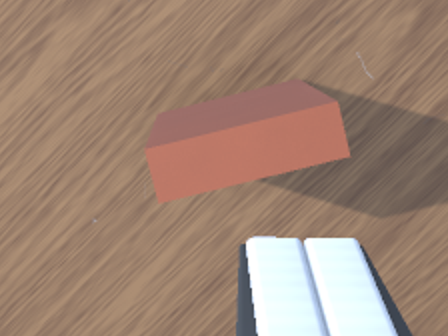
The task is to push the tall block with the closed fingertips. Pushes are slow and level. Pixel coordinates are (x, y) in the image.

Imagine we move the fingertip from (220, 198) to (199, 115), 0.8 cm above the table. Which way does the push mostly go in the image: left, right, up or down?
up

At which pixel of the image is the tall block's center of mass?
(238, 131)

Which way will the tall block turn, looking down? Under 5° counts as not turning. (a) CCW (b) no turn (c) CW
c
